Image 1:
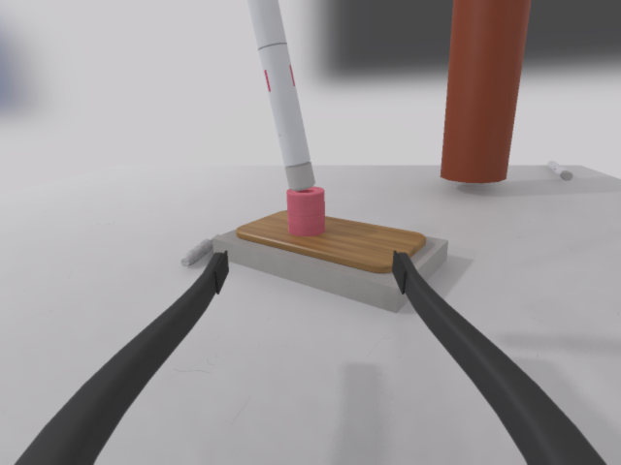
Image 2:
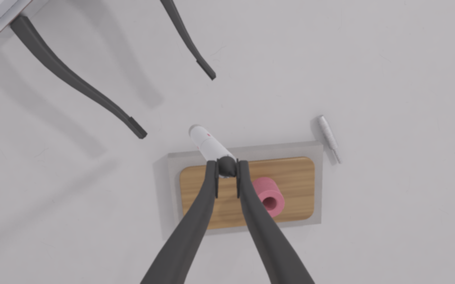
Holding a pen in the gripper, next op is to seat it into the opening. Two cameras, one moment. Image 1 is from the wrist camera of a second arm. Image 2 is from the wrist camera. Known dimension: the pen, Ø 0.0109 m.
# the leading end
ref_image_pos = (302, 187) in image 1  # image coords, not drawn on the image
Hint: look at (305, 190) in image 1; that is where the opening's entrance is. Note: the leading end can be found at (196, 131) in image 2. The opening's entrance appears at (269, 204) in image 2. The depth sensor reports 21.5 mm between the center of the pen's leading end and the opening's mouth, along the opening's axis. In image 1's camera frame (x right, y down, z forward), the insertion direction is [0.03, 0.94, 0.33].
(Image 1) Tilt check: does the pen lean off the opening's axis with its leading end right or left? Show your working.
Leading end at (302, 187)
50 mm back along its center line: (274, 56)
If it were straight, that would be at (297, 53)
The difference has a component of 23.4 px left
At about 2.74 px/mm, that's 23.4 / 2.74 = 8.5 mm
Its tail end leans asin(8.5 / 50) = 10° that way, so its leading end points right
Answer: right

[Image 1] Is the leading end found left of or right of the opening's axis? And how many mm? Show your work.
Leading end at (302, 187), opening at (305, 190)
Gap along the axis ≈ 21.5 mm
Pushed straight in, it lands at (304, 237)
Its miss has a component of 2.4 px left
Scale that way ≈ 1.86 px/mm
Offset = 2.4 / 1.86 = 1.3 mm
Answer: 1.3 mm left

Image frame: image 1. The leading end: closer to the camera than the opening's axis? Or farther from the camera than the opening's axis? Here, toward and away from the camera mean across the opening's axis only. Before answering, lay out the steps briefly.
Image 1: leading end at (302, 187), opening at (305, 190)
Image 2: leading end at (196, 131), opening at (269, 204)
Let g be the gap along the axis, d the offset away from image 1's camera, and s the offset to the right in image 1
s ≈ -1.3 mm
In image 1 it looks 1.0 mm out along the axis: 0.97 g + 0.22 d = 1.0
In image 2 it looks -63.4 mm out along the axis: 0.5 g + 0.83 d + 0.26 s = -63.4
Solving: g = 21.2 mm, d = -88.7 mm
Answer: closer

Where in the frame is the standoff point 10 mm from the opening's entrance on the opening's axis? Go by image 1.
(304, 174)

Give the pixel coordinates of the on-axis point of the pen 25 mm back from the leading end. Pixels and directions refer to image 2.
(202, 138)

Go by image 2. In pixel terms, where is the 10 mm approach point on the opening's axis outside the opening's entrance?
(272, 210)

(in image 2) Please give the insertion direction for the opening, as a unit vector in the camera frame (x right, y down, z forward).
[-0.09, -0.30, 0.95]

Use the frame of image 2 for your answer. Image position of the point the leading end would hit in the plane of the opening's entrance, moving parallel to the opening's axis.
(196, 123)

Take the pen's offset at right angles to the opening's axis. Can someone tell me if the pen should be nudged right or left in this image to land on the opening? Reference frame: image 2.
It should be nudged right.

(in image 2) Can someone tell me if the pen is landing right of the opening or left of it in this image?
It's landing left of it.
